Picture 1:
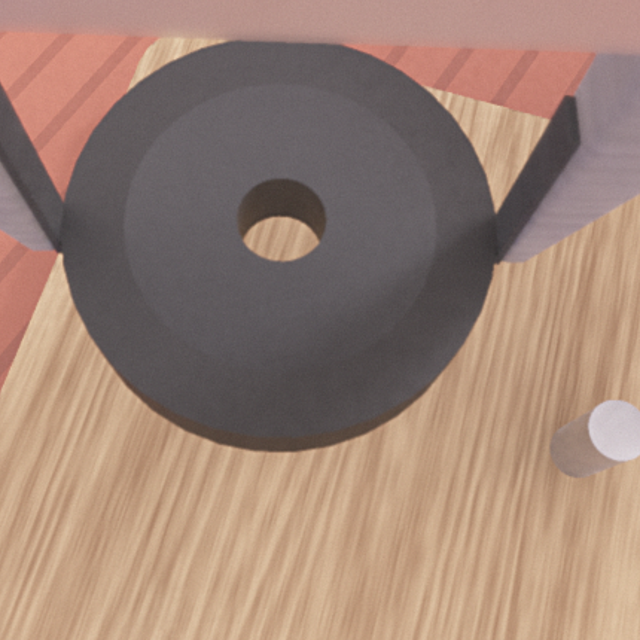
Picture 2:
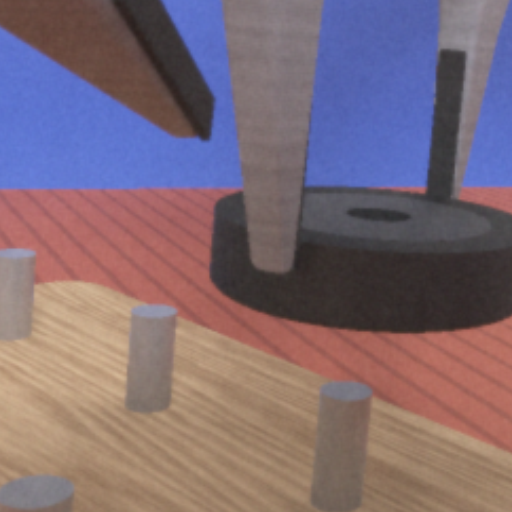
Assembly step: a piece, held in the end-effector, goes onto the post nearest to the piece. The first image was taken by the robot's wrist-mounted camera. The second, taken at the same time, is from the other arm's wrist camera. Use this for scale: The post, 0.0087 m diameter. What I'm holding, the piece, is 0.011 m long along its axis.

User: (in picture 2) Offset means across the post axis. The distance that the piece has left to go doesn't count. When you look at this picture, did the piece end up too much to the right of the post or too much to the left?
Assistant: right

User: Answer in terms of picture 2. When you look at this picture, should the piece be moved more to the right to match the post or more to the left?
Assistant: left

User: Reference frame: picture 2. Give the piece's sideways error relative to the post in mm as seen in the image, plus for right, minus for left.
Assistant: +3 mm

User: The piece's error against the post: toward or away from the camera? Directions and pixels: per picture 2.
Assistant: Toward

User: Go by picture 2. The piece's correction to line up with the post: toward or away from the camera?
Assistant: Away

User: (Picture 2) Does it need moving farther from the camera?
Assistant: Yes.
